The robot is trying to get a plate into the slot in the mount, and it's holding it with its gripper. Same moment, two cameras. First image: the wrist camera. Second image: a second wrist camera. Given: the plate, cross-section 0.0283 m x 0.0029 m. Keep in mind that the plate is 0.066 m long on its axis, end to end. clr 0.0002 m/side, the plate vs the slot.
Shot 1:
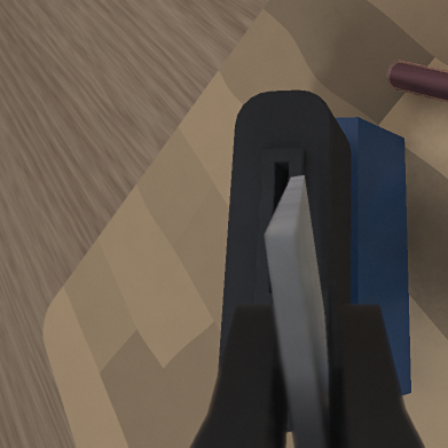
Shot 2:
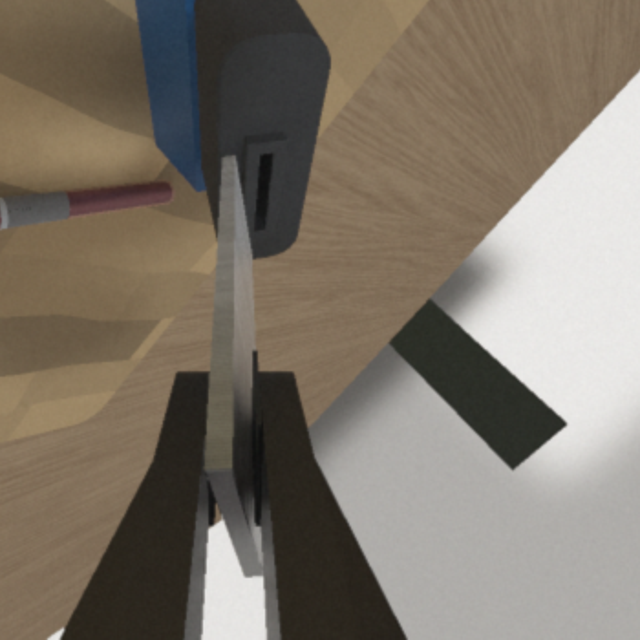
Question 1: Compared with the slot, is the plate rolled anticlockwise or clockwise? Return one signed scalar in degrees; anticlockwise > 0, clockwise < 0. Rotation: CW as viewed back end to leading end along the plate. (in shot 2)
8.4
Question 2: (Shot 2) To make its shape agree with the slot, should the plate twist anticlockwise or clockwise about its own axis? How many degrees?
clockwise, 8.4 degrees
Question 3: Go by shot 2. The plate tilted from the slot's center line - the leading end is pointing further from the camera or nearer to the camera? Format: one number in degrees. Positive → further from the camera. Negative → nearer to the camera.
16.5
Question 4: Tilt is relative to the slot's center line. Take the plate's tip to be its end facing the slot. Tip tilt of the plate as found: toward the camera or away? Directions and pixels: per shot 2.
As found, the tip is tilted 16.5° away from the camera.
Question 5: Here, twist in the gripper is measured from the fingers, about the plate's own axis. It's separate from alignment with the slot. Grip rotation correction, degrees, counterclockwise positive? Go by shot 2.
-8.4°
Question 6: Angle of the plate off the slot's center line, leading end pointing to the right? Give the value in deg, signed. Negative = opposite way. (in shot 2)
7.8
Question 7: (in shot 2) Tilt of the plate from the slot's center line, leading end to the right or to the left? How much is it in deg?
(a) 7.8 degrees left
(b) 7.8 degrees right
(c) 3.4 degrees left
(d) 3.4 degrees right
b
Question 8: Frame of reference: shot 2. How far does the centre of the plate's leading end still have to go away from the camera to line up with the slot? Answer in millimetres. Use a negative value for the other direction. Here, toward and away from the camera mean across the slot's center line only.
6
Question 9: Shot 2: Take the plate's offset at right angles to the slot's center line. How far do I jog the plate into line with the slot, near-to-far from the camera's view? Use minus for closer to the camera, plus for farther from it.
+6 mm
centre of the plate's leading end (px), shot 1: [307, 243]
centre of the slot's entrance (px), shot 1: [279, 224]
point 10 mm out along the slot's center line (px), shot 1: [267, 220]
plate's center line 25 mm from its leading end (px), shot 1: [306, 274]
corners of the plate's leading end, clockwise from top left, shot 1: [291, 177], [304, 175], [324, 311], [310, 313]
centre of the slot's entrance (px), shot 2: [263, 196]
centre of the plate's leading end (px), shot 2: [238, 208]
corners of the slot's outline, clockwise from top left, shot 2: [260, 155], [273, 153], [265, 230], [254, 232]
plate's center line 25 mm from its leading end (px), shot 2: [238, 282]
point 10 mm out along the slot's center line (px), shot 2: [272, 226]
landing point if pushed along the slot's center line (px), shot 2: [232, 188]
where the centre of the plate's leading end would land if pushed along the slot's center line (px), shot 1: [313, 245]
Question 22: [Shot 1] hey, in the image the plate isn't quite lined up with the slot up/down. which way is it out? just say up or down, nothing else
down
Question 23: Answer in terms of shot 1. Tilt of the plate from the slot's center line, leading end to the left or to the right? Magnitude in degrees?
left, 11.1 degrees
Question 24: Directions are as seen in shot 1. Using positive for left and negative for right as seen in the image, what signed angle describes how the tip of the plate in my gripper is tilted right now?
11.1°
